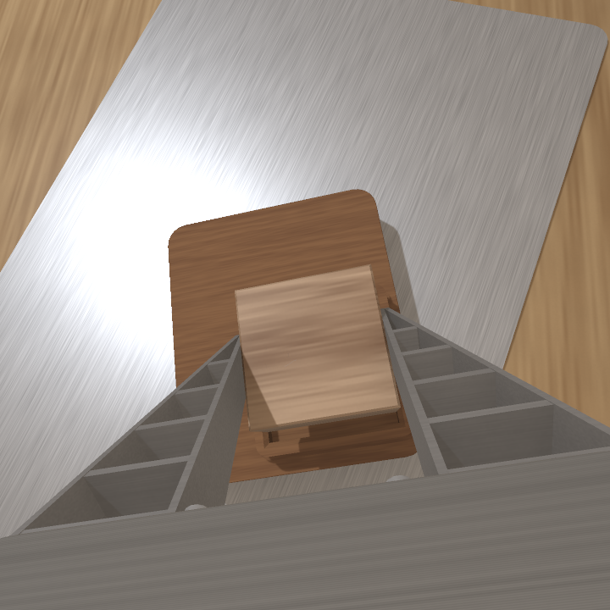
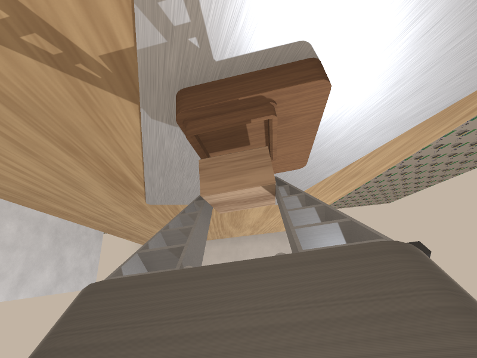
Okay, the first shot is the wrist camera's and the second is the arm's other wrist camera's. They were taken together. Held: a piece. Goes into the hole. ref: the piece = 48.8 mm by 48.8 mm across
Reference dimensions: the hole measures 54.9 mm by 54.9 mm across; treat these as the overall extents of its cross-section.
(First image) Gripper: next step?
It's lined up and straight, so push it straight in.
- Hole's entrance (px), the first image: [322, 367]
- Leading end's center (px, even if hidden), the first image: [321, 358]
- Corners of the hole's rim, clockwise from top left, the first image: [253, 318], [373, 295], [399, 422], [268, 443]
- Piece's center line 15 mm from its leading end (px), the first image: [316, 351]
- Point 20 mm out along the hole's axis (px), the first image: [316, 359]
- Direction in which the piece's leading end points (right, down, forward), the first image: [0.15, 0.27, 0.95]
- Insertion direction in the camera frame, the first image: [0.15, 0.27, 0.95]
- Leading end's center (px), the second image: [238, 167]
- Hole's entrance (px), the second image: [237, 149]
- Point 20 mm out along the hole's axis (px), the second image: [240, 170]
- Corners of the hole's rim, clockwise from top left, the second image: [193, 137], [269, 120], [270, 159], [214, 170]
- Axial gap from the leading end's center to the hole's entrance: 17 mm
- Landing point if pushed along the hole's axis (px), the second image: [235, 150]
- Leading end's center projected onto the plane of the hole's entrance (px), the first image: [325, 365]
